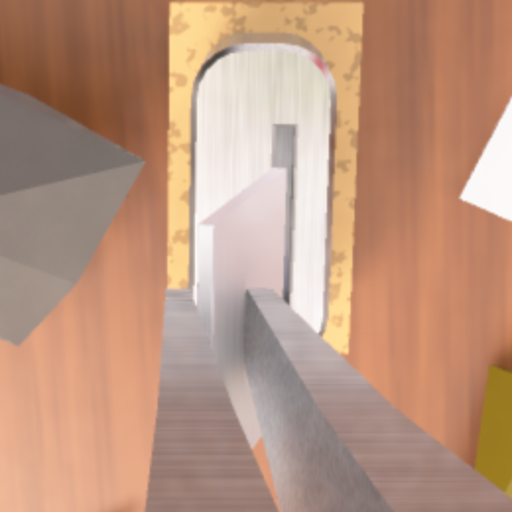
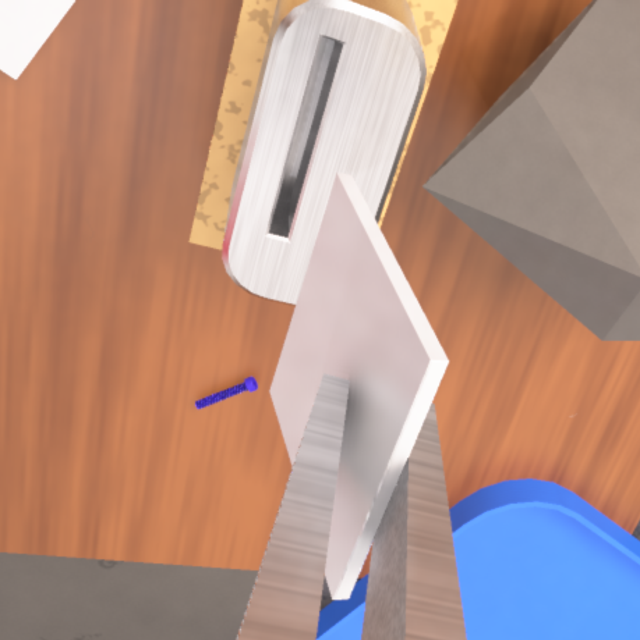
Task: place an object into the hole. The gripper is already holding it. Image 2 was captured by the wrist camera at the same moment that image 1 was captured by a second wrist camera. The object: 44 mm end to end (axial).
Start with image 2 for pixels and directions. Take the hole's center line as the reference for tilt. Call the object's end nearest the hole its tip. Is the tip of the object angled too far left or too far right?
Too far left

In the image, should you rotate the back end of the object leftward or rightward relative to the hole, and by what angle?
Leftward, 13°

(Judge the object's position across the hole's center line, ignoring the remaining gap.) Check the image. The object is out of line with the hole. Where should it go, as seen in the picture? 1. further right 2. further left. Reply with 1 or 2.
2

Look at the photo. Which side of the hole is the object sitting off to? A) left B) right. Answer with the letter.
B

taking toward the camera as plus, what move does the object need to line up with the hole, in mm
+2.2 mm

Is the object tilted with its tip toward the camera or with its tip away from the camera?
It's tilted 3° with its tip toward the camera.

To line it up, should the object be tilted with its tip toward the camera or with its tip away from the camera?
Tilt it 3° with its tip away from the camera.
